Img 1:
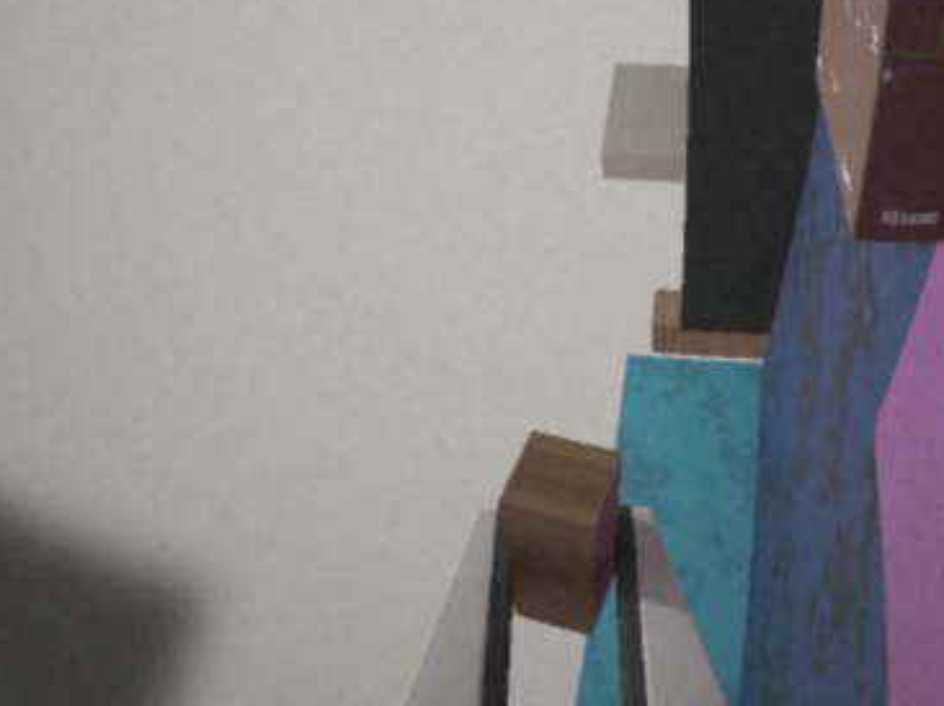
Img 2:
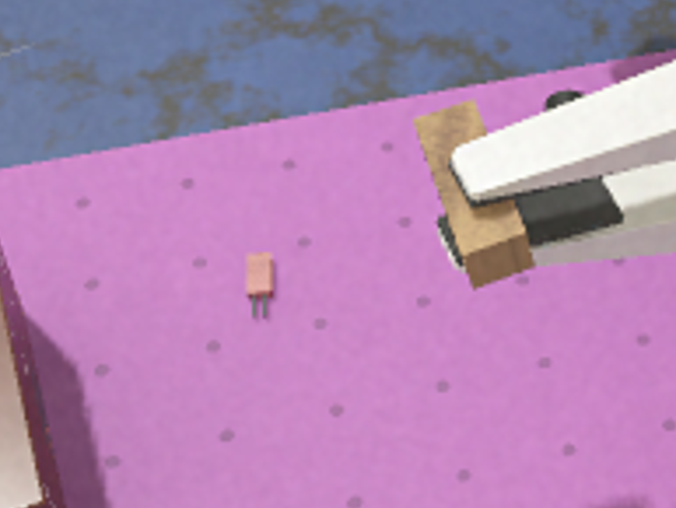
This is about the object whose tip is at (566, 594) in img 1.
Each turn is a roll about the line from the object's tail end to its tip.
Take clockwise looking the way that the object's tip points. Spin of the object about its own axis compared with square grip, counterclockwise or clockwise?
Clockwise
